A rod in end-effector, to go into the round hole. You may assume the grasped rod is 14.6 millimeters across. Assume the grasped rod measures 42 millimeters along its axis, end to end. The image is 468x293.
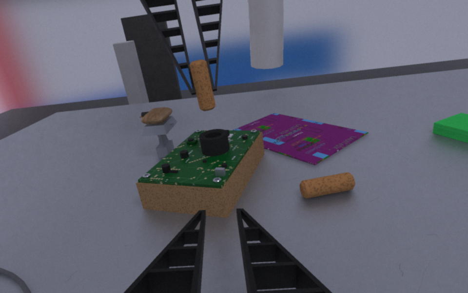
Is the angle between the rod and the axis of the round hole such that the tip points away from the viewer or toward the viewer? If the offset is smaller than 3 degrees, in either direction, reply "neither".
neither

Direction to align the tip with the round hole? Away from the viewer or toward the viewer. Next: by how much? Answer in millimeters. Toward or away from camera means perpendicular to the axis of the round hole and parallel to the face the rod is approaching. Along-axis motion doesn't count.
Unclear from this view: probably between 3.0 mm toward and 9.0 mm away. A closer look or another angle would help.

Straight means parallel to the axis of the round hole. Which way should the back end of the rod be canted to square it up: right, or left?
It should be canted right.

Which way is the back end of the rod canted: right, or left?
It's canted left.
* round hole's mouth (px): (213, 133)
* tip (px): (208, 109)
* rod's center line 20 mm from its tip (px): (203, 87)
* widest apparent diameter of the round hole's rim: 17 px
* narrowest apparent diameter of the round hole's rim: 6 px
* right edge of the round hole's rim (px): (221, 132)
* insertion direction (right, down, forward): [0.13, 0.91, 0.39]
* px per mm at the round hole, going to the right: 1.1
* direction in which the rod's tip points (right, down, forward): [0.18, 0.90, 0.39]
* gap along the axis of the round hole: 24.8 mm
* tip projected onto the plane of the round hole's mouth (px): (212, 134)
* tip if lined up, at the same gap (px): (208, 108)
